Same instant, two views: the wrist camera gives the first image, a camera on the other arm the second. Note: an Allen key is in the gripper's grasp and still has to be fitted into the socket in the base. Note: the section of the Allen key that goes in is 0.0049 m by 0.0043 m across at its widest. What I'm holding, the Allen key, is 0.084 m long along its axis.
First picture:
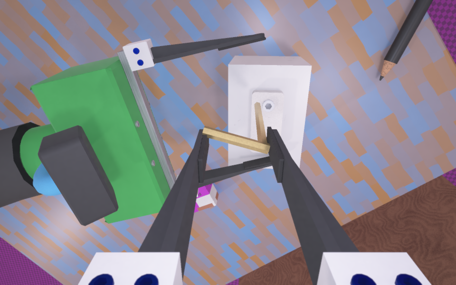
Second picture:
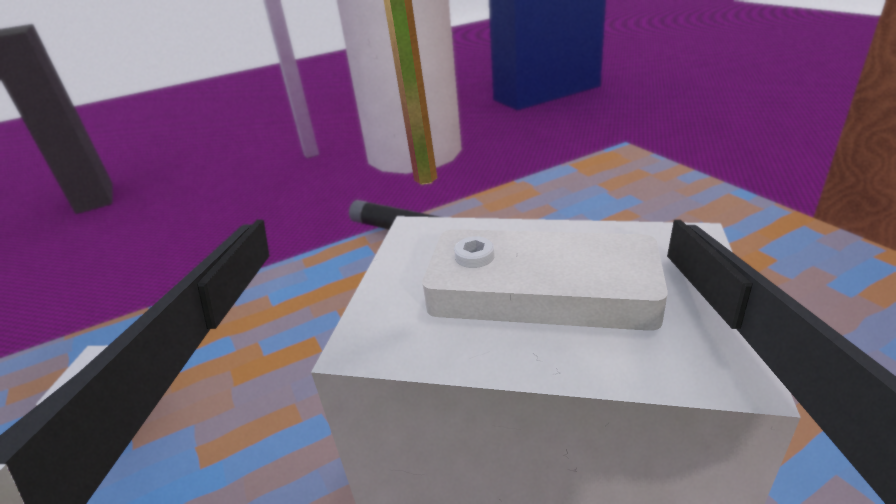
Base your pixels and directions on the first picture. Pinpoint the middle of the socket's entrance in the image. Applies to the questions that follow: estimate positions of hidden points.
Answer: (268, 106)
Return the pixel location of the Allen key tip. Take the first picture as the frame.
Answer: (257, 105)
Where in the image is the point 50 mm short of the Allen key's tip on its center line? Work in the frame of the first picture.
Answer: (260, 126)
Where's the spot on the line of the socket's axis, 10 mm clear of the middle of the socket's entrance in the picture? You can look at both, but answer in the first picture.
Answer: (268, 109)
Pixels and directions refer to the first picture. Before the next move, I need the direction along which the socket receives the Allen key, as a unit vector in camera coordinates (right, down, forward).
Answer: [0.10, -0.40, 0.91]
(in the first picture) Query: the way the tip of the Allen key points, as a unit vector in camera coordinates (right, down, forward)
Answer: [0.07, -0.37, 0.93]
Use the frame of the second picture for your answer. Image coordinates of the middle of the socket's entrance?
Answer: (473, 246)
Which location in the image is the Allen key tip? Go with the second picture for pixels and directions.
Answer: (426, 180)
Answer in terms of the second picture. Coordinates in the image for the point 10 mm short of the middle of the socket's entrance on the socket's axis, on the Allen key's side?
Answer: (470, 210)
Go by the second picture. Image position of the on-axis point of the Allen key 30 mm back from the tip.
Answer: (402, 28)
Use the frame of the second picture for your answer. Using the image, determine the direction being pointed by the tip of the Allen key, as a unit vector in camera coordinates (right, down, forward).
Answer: [0.12, 0.85, 0.51]
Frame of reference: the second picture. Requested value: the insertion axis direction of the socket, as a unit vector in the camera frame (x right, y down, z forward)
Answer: [0.09, 0.83, 0.55]
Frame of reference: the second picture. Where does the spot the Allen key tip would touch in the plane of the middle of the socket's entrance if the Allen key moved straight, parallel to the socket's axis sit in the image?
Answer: (437, 266)
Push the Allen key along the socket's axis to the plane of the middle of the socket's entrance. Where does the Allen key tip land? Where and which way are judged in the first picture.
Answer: (257, 97)
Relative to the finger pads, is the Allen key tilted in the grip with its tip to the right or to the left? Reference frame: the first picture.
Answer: Right
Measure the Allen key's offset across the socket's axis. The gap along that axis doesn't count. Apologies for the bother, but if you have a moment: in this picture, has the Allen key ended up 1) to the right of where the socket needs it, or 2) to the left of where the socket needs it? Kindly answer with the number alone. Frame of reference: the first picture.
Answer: 2
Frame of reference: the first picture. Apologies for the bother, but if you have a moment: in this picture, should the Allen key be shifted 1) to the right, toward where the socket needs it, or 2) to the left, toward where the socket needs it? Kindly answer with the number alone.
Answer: 1
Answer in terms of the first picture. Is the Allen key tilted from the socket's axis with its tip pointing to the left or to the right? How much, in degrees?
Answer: Left, 2°
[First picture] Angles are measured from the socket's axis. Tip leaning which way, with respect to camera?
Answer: Away from the camera.
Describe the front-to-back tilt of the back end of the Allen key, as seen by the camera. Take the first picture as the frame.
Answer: Leaning toward the camera
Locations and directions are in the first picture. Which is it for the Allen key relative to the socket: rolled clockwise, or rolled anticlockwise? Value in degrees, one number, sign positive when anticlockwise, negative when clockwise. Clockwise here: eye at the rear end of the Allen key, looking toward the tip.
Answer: -15
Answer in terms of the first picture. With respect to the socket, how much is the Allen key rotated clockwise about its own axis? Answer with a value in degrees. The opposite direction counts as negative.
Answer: +15
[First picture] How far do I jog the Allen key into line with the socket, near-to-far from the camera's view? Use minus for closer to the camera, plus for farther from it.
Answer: +8.0 mm
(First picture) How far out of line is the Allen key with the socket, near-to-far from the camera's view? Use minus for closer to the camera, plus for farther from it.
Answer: -8.0 mm
